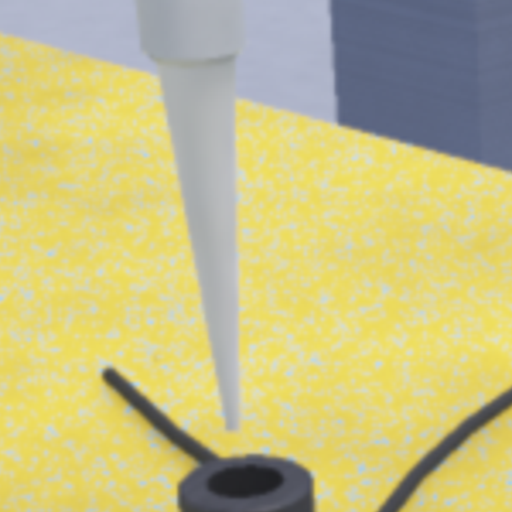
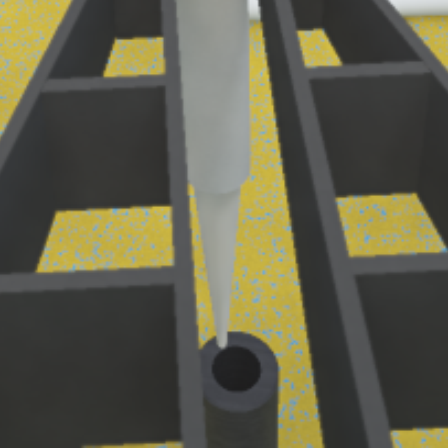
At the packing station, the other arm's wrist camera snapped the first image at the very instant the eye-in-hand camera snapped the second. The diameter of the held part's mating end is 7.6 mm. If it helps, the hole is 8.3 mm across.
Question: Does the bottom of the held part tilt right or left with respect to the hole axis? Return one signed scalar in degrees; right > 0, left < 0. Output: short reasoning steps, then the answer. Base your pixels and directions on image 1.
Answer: Bottom at (233, 429)
30 mm back along its center line: (205, 155)
If it were straight, that would be at (208, 154)
The difference has a component of 3.5 px left
At about 10.34 px/mm, that's 3.5 / 10.34 = 0.3 mm
Its upper end leans asin(0.3 / 30) = 1° that way, so its bottom points right
=> +1

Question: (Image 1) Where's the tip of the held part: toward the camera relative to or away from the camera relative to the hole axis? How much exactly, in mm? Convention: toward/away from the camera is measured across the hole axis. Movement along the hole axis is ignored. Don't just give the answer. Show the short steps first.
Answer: Image 1: bottom at (233, 429), hole at (245, 481)
Image 2: bottom at (222, 343), hole at (236, 368)
Let g be the gap along the axis, d the offset away from image 1's camera, and s the offset to the right in image 1
s ≈ -0.7 mm
In image 1 it looks 5.5 mm out along the axis: 0.9 g + 0.43 d = 5.5
In image 2 it looks -2.4 mm across the axis (right is positive): 0.89 d + 0.46 s = -2.4
Solving: g = 7.2 mm, d = -2.3 mm
=> Toward, 2.3 mm

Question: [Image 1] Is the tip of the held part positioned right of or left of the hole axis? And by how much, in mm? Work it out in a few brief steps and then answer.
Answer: Bottom at (233, 429), hole at (245, 481)
Gap along the axis ≈ 7.2 mm
Pushed straight in, it lands at (238, 491)
Its miss has a component of 7.0 px left
Scale that way ≈ 9.56 px/mm
Offset = 7.0 / 9.56 = 0.7 mm
=> Left, 0.7 mm
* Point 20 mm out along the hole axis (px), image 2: (236, 291)
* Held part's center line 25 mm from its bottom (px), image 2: (218, 240)
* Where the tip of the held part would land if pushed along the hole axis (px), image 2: (222, 370)
